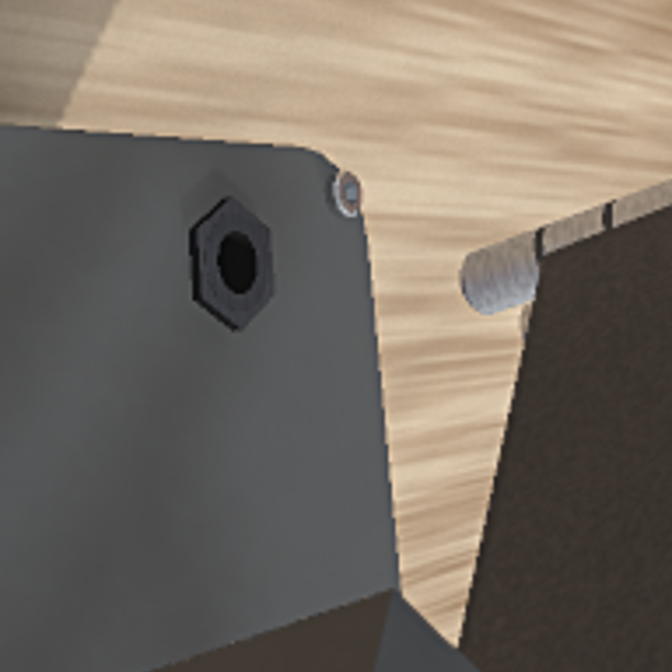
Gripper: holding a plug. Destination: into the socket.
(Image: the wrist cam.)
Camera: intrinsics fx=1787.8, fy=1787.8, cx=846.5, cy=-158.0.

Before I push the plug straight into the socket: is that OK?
Not yet. Swing the plug's back end 8° down in the image, pivoting on its tip. Shift the plug 7.1 mm up in the image and 2.9 mm away from the camera. Then push it straight in.
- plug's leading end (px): (472, 286)
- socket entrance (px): (237, 262)
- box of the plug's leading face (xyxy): [459, 264, 484, 309]
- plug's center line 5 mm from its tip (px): (516, 270)
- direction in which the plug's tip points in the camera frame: [-0.90, 0.37, 0.23]
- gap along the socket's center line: 28.5 mm
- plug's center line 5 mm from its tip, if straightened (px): (517, 277)
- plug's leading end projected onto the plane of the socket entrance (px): (228, 335)
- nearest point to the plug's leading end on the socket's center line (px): (475, 212)
